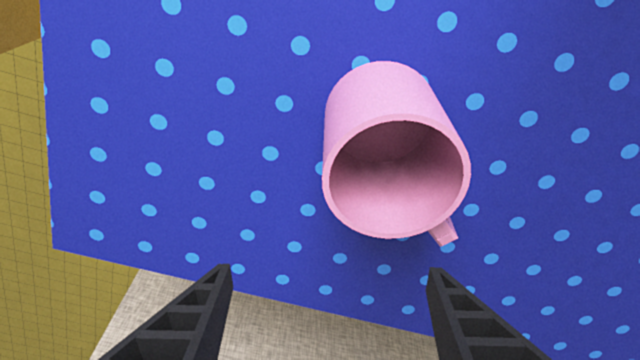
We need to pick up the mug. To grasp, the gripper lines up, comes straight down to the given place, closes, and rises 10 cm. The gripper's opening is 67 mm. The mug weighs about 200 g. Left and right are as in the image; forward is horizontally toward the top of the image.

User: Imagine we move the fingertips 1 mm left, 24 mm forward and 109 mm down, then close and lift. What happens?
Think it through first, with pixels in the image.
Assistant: Open fingertips: (267, 95) and (392, 96)
Their height above the table: 56 mm
Way in: a finger hits the mug at (400, 113).
Answer: A finger hits the mug on the way in.
